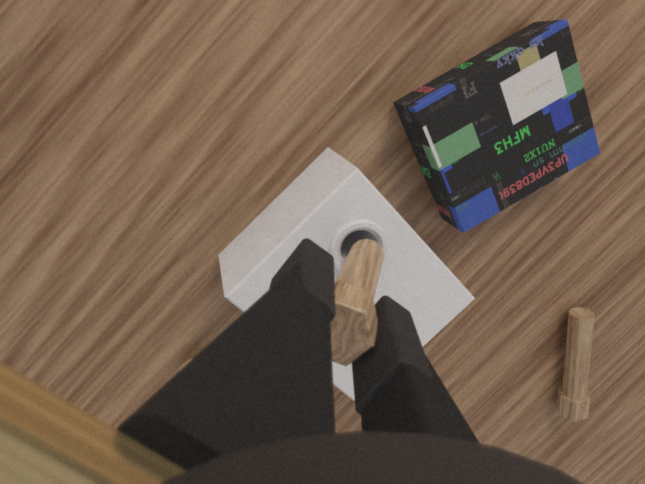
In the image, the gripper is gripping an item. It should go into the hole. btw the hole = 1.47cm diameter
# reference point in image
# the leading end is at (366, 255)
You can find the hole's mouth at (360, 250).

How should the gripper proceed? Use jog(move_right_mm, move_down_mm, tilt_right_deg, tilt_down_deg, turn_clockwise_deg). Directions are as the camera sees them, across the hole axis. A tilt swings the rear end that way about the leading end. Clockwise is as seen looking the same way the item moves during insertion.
jog(-1.5, -1.2, 24, 6, 0)
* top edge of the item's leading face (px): (367, 238)
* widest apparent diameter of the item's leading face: 34 px
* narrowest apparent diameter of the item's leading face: 33 px
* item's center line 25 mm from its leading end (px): (358, 277)
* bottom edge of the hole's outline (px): (360, 268)
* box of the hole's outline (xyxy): [341, 231, 379, 268]
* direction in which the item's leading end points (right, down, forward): [0.18, -0.25, 0.95]
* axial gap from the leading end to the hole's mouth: 3 mm
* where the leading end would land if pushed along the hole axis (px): (364, 252)
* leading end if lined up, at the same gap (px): (362, 252)
